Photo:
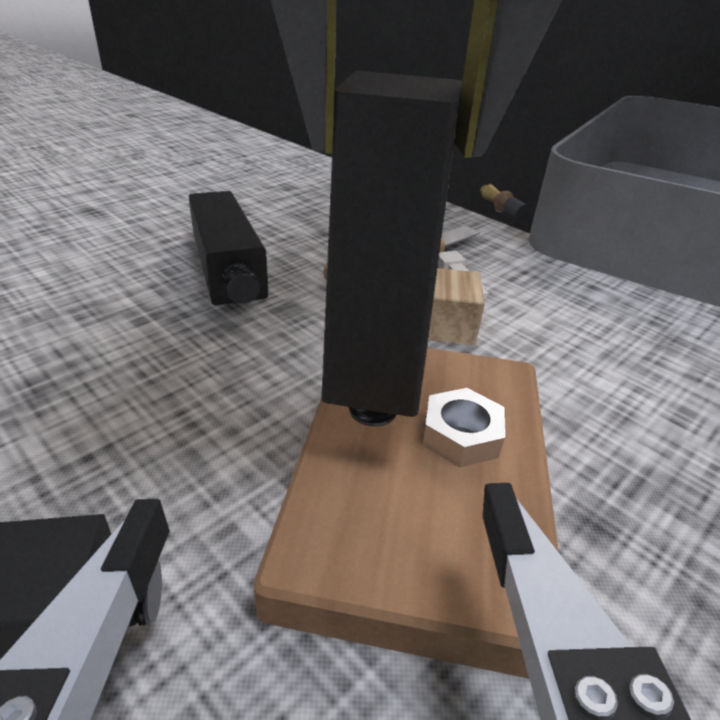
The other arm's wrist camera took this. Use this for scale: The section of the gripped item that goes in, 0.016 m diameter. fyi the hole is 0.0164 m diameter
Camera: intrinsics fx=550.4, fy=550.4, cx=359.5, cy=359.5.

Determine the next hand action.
Shift the gripped item 29.5 mm to the right and 7.5 mm further from the camera. Then slide it straight in.
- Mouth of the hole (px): [465, 415]
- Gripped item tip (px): [373, 410]
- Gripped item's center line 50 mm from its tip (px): [385, 270]
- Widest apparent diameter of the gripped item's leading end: 45 px
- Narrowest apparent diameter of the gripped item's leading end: 30 px
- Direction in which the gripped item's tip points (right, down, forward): [-0.05, 0.80, 0.60]
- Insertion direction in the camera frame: [-0.05, 0.80, 0.60]
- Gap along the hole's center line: 2.0 mm
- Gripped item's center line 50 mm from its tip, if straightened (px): [385, 270]
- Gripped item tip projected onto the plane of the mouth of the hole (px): [372, 415]
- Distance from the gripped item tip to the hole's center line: 30.4 mm
